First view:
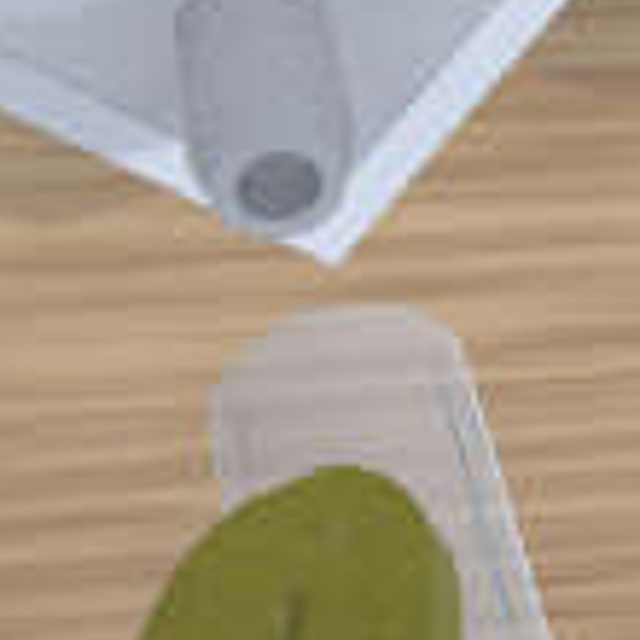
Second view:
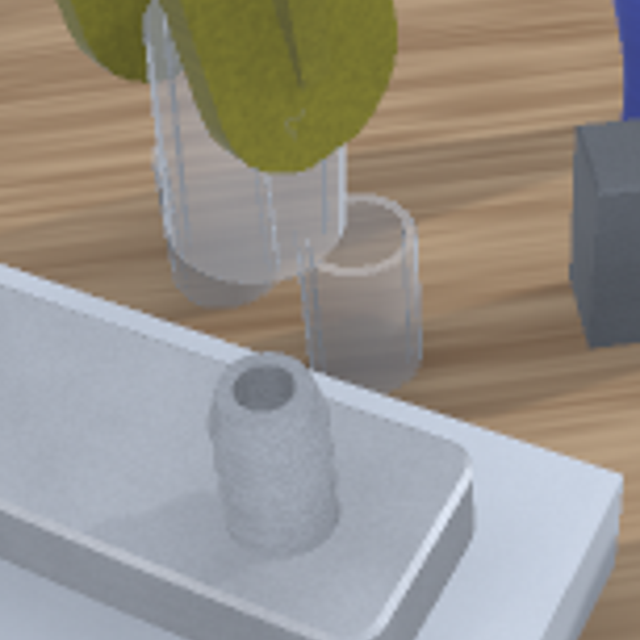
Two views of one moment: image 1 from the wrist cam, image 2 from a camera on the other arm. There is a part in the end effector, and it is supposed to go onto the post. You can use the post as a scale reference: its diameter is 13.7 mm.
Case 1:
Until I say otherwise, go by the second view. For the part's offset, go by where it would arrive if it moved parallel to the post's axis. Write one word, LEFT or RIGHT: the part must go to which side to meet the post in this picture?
LEFT
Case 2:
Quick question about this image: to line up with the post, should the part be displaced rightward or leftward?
It should be displaced leftward.
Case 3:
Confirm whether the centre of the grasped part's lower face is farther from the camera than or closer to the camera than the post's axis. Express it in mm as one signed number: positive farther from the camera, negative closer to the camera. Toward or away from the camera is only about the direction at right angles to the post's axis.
1.1
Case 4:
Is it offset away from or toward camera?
Away
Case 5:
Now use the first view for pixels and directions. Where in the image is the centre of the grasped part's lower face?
[338, 391]
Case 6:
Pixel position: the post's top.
[279, 186]
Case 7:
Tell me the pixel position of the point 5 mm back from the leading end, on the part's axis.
[352, 452]
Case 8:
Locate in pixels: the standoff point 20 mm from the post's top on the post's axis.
[309, 374]
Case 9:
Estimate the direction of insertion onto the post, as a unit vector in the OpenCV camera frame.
[-0.16, -0.48, 0.86]
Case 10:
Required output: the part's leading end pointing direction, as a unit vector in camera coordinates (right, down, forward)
[-0.21, -0.54, 0.81]
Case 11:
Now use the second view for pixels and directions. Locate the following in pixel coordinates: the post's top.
[264, 388]
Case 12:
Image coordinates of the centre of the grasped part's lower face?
[255, 219]
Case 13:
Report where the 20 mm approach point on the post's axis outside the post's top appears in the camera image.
[244, 252]
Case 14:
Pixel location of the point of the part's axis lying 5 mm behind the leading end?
[253, 183]
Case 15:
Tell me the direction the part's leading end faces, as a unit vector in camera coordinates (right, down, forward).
[0.02, 0.67, 0.74]
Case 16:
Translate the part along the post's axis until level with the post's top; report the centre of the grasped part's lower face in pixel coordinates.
[277, 378]
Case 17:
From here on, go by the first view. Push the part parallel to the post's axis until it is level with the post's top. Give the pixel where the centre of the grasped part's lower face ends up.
[299, 173]
